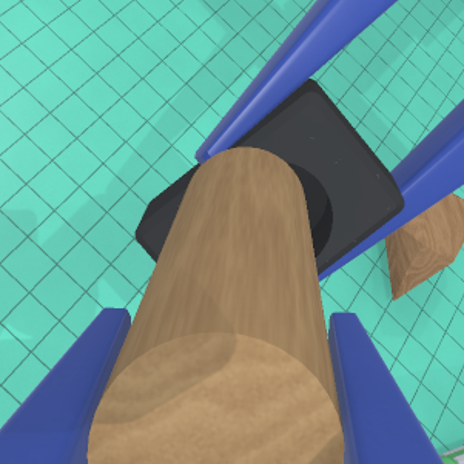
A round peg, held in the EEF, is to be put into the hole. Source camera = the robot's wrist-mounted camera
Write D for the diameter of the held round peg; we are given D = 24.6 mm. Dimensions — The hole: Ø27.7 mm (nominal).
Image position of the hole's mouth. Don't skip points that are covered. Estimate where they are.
x=273, y=218
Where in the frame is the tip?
x=245, y=206
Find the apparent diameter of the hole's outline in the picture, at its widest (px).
118
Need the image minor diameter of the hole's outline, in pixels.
113
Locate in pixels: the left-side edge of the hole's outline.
x=215, y=215
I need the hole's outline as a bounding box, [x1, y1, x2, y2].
[214, 160, 332, 275]
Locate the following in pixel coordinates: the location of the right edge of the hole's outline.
x=332, y=221
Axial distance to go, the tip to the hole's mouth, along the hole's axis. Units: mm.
26 mm
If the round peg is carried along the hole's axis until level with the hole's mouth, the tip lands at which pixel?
x=249, y=173
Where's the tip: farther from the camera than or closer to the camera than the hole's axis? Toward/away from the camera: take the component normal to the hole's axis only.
closer
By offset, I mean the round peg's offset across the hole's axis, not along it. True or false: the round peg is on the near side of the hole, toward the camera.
True
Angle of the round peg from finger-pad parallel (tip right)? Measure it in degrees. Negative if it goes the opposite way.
0
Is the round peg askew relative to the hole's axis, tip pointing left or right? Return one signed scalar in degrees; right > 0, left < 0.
0
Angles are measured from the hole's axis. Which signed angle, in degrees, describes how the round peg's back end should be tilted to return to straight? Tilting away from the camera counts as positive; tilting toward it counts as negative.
+3°
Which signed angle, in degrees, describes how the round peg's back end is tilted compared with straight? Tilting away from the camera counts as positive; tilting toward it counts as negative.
-3°
